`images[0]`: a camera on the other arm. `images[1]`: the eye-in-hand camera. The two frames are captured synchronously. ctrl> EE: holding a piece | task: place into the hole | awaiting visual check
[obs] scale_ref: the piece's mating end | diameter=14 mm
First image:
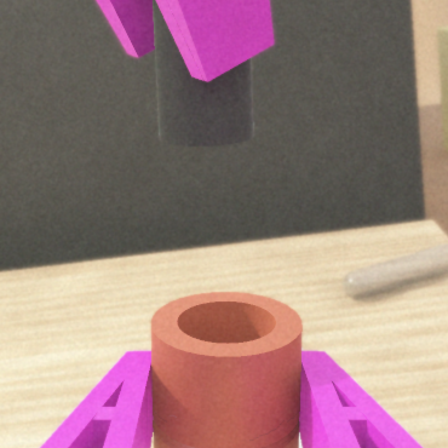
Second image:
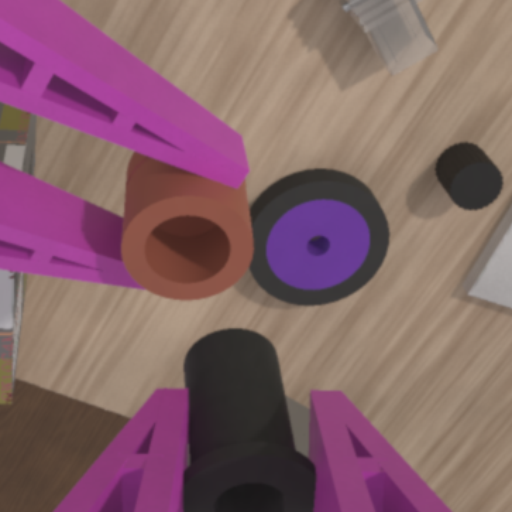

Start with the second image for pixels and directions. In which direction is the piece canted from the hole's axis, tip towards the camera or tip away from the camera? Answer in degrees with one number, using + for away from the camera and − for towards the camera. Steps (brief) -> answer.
If it were straight, the piece would be seen about 45° from end-on
It's seen about 45° from end-on
Its back end leans 45 - 45 = 0°
So: 0

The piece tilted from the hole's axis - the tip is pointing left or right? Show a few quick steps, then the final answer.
Tip at [230, 364]
20 mm back along its center line: [245, 475]
If it were straight, that would be at [239, 477]
The difference has a component of 5.6 px right
At about 7.8 px/mm, that's 5.6 / 7.8 = 0.7 mm
Its back end leans asin(0.7 / 20) = 2° that way, so its tip points left
So: left

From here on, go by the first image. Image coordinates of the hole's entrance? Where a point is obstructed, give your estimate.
[226, 321]

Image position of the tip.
[206, 137]

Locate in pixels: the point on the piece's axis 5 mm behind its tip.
[205, 103]

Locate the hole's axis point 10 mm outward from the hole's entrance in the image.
[226, 258]

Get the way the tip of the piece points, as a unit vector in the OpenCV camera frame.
[0.03, 0.98, 0.22]

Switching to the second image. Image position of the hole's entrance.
[187, 250]

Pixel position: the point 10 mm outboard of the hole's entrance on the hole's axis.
[188, 288]

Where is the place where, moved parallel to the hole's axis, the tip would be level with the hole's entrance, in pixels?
[221, 249]

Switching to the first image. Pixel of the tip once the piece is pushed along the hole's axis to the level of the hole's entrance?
[206, 307]
